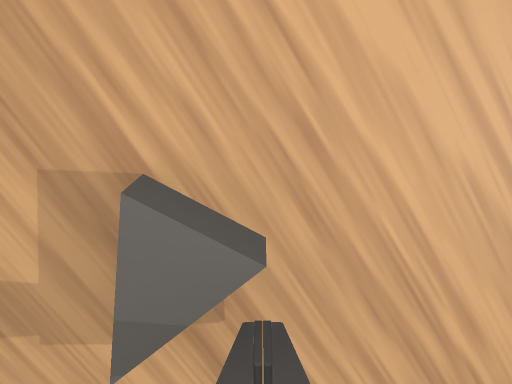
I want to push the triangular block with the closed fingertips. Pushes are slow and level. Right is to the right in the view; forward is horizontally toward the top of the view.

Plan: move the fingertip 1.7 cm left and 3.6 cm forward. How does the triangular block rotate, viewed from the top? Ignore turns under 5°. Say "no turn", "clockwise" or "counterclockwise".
counterclockwise
